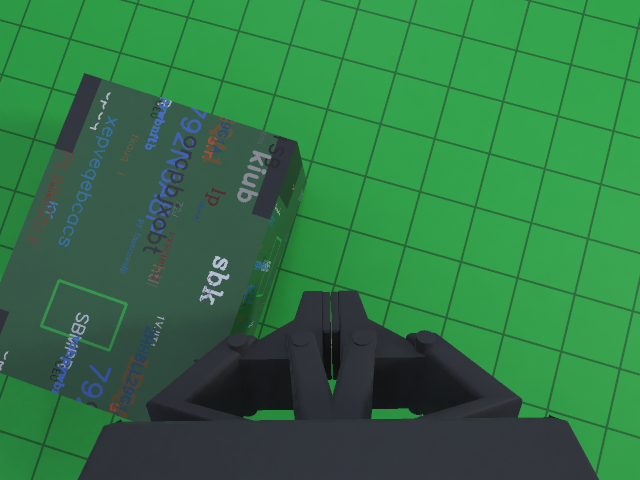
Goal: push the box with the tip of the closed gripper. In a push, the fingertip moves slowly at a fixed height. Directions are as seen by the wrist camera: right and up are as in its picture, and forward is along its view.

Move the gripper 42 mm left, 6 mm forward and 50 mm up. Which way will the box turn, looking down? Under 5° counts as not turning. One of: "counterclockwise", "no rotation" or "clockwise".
counterclockwise
